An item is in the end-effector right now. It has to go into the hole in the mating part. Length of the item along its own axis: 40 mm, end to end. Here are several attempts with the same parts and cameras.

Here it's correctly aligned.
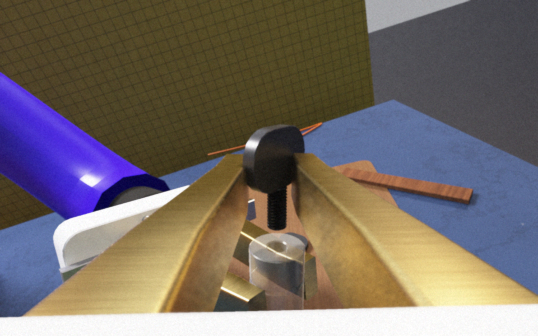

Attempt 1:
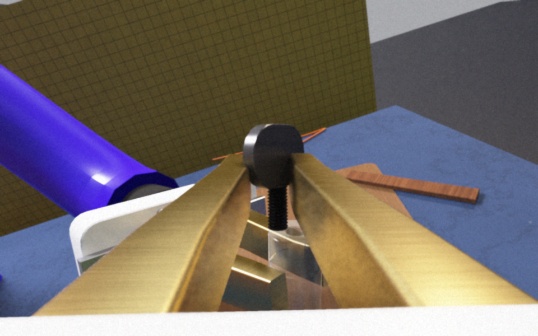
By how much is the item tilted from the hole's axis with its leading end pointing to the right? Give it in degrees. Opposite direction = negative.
1

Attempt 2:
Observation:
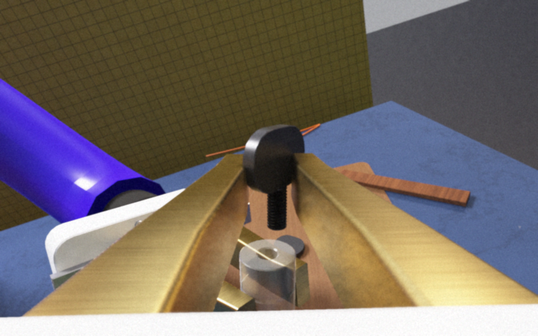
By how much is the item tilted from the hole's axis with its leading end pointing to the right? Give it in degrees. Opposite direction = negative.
0

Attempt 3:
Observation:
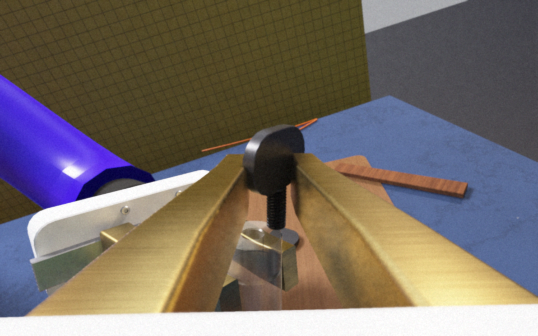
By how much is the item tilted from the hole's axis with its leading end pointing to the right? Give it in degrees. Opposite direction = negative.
0

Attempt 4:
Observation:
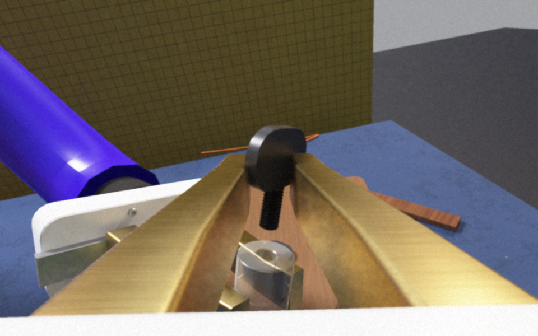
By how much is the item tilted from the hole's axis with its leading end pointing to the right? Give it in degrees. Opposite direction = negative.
-1

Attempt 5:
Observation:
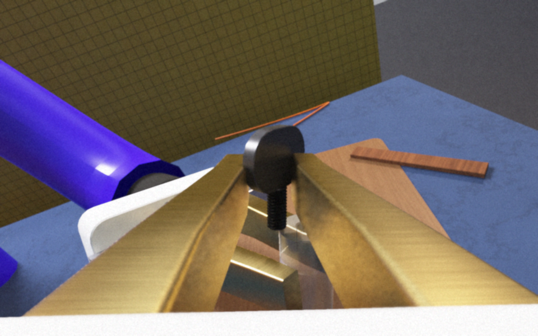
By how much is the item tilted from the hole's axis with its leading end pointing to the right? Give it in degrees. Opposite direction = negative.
-2

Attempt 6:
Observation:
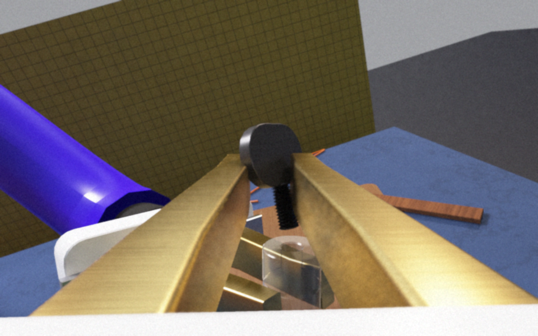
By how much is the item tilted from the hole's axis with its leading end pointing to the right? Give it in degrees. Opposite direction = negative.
12

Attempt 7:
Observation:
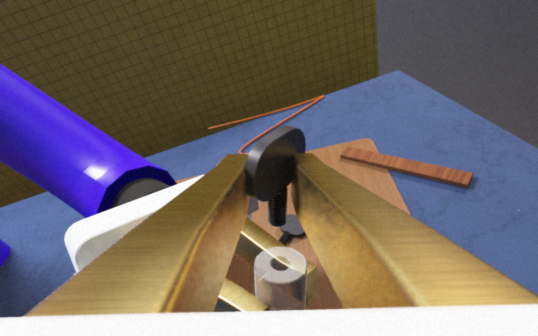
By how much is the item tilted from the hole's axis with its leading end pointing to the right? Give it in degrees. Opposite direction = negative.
0
